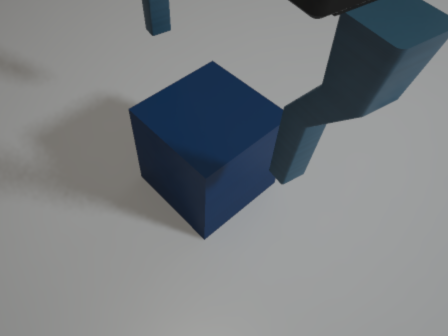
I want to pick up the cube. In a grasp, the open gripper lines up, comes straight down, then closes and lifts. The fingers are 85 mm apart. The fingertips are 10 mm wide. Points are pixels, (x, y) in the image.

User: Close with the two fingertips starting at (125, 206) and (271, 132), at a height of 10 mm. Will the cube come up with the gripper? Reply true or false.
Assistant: true
